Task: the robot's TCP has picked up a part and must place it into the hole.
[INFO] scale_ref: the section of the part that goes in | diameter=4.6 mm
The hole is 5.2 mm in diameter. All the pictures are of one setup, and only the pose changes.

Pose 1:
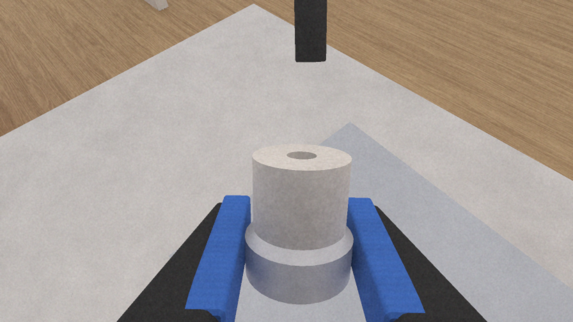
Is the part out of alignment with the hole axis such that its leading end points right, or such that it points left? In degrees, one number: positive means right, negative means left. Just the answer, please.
3

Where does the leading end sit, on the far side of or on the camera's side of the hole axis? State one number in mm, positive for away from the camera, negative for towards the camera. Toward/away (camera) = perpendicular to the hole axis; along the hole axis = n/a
-2

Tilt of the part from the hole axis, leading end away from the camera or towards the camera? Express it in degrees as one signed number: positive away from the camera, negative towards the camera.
5

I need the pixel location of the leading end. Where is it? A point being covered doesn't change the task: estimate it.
(310, 61)

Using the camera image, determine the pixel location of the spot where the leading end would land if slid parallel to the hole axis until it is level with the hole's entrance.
(306, 159)

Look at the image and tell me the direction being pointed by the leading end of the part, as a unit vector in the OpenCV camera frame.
[0.03, 0.93, 0.36]

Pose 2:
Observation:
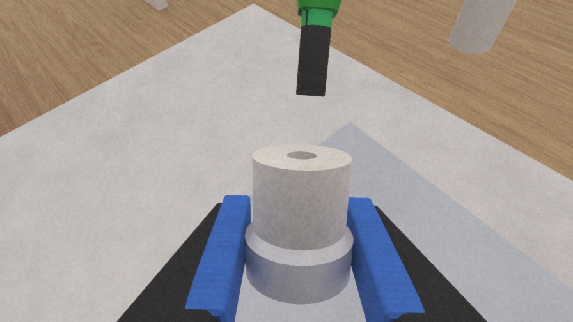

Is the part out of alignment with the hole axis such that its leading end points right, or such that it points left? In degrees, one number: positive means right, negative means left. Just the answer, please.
-2

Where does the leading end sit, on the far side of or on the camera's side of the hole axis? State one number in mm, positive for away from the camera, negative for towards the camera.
-1

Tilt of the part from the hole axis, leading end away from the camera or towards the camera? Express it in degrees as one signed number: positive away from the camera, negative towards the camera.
-4

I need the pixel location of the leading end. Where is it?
(310, 95)

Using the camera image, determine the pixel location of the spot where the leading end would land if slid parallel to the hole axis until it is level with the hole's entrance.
(307, 156)

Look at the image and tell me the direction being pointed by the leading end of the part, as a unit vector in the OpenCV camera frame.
[-0.07, 0.97, 0.21]

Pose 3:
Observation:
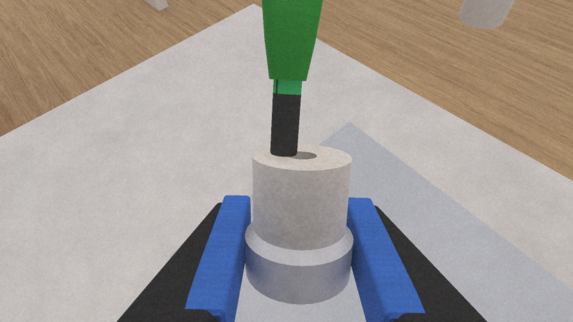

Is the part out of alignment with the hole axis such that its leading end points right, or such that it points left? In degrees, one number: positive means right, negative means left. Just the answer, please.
-2

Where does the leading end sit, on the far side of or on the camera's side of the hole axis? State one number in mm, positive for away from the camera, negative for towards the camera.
0

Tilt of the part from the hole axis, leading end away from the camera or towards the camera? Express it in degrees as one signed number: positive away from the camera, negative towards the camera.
-1

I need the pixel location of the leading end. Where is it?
(283, 153)

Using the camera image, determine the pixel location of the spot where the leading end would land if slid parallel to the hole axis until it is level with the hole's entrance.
(283, 155)

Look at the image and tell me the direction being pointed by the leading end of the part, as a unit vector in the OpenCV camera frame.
[-0.06, 0.96, 0.26]
